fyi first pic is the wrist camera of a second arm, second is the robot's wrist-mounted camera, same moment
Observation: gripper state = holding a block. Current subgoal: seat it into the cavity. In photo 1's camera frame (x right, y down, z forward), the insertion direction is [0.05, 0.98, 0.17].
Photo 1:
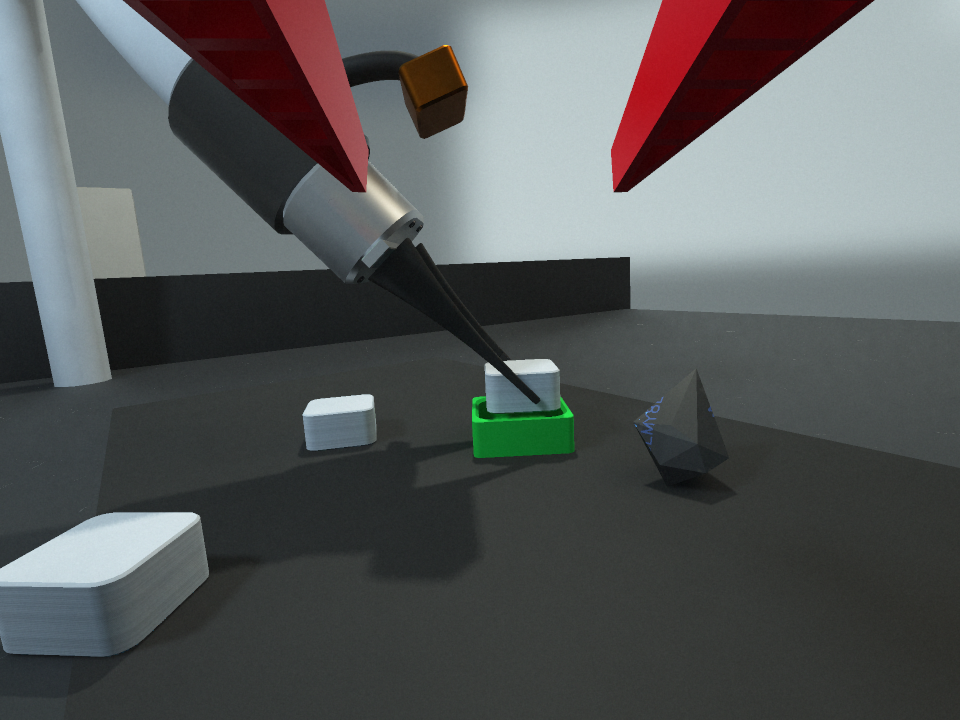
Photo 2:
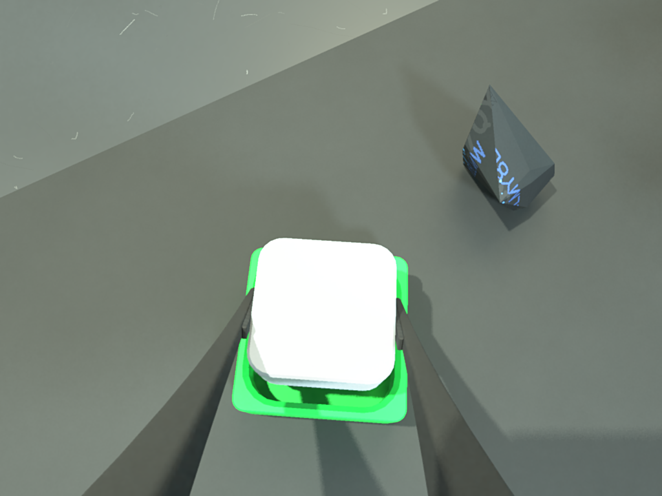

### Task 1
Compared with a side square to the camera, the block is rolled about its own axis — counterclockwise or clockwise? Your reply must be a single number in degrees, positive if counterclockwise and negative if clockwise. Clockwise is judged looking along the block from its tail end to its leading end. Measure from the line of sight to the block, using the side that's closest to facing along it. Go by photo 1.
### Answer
4

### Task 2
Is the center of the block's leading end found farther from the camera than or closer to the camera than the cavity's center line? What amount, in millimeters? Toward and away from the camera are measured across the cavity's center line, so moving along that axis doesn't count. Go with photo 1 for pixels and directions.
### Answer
farther, 0.3 mm

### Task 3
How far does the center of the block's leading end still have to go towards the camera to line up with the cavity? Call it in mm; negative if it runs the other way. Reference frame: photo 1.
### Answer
0.3

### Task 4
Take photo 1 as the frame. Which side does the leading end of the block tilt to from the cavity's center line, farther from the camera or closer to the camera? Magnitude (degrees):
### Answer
0°

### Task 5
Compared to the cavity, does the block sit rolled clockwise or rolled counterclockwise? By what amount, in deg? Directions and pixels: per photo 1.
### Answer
0°
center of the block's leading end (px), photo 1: (521, 403)
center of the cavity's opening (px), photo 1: (519, 405)
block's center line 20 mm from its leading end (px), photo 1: (520, 371)
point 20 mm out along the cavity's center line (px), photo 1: (517, 374)
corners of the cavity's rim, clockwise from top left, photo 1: (478, 398), (553, 394), (566, 415), (478, 419)
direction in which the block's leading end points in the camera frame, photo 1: [0.05, 0.98, 0.17]
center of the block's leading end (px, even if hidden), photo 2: (324, 323)
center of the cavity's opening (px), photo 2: (324, 329)
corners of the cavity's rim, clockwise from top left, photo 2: (261, 257), (397, 266), (394, 409), (243, 398)
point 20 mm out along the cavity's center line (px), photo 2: (324, 315)
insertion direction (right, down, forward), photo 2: [-0.01, 0.37, 0.93]
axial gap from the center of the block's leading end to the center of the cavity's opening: 1.5 mm
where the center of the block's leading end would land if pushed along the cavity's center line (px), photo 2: (324, 324)
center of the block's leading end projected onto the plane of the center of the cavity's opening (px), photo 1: (521, 405)
